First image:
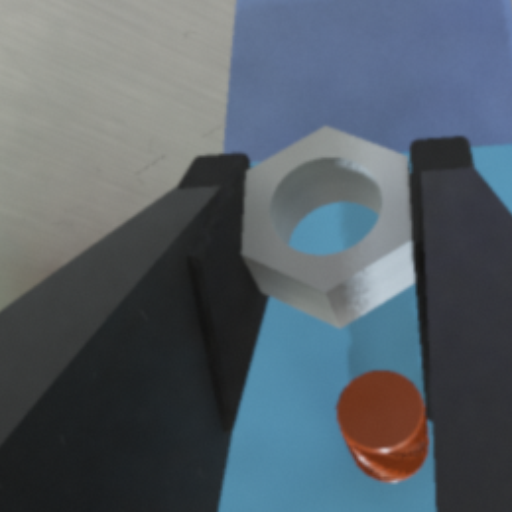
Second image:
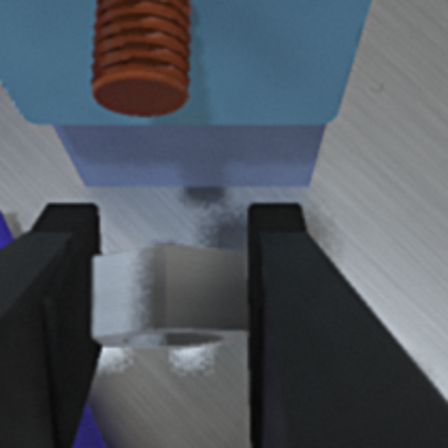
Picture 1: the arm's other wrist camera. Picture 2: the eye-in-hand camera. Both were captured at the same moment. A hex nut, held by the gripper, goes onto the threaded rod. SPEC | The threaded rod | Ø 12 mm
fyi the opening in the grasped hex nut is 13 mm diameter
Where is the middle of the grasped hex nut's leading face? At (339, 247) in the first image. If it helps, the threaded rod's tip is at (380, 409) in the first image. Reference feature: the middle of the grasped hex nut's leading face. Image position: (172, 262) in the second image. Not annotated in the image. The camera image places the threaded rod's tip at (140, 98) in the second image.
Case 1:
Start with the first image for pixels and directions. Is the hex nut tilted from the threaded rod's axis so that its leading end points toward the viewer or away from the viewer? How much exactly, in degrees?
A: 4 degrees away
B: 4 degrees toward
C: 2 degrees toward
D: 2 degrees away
C
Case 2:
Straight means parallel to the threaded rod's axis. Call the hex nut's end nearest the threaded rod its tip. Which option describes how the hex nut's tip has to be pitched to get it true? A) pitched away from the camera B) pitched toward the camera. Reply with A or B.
A
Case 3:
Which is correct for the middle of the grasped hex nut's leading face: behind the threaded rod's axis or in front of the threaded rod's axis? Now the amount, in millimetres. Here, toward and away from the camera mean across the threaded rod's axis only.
16 mm behind
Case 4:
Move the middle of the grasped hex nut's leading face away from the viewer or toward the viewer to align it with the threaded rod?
toward
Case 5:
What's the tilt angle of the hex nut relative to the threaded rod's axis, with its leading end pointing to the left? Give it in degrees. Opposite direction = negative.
-2
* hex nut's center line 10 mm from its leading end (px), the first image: (325, 205)
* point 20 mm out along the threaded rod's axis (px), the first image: (364, 357)
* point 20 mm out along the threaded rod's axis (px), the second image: (134, 262)
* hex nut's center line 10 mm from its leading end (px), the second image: (173, 338)
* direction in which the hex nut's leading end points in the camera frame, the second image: [-0.04, -0.96, 0.27]
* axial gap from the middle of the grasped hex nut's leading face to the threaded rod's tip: 16 mm
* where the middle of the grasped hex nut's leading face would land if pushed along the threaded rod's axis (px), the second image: (175, 148)
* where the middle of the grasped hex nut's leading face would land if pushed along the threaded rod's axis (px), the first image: (353, 300)
